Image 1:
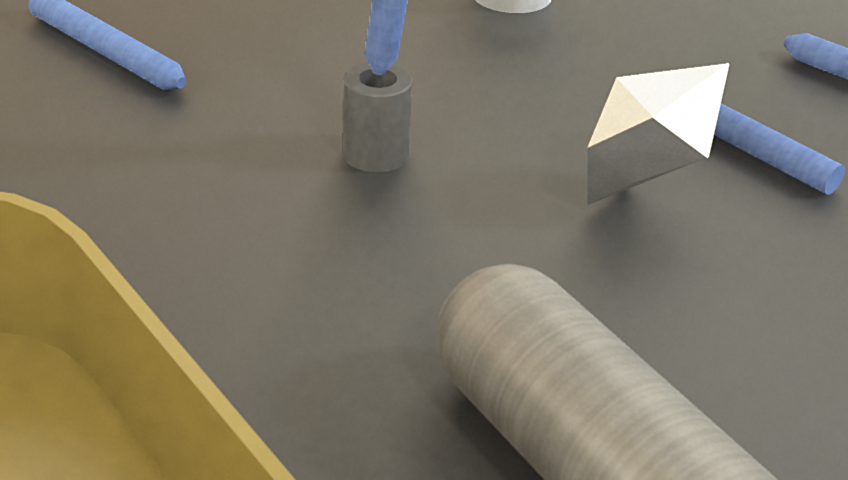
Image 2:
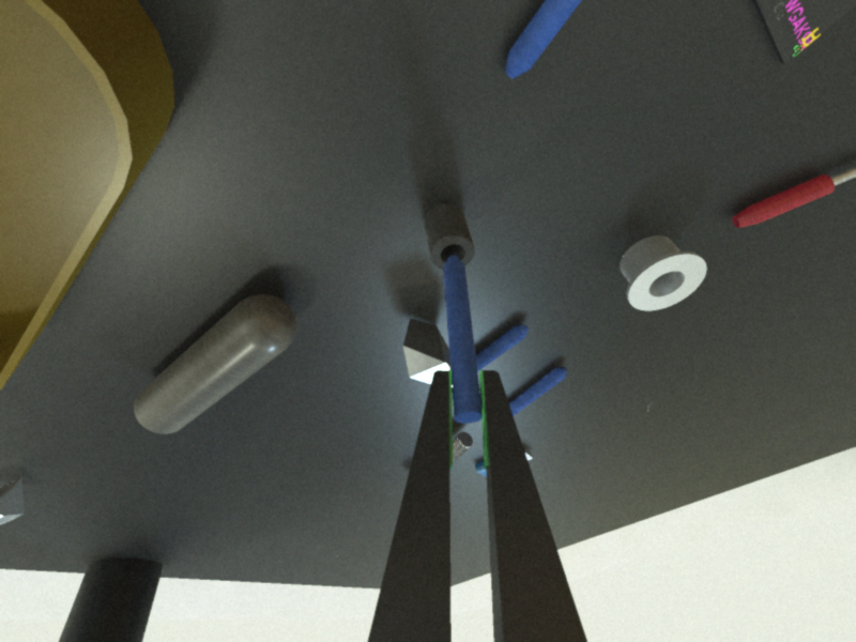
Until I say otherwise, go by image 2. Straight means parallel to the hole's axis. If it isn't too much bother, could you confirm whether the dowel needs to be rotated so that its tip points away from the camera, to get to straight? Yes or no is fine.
Yes
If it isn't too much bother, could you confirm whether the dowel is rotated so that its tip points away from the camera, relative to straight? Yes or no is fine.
No
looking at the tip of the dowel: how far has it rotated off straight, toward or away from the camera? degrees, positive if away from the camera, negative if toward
-6°
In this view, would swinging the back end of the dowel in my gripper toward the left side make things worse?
Yes
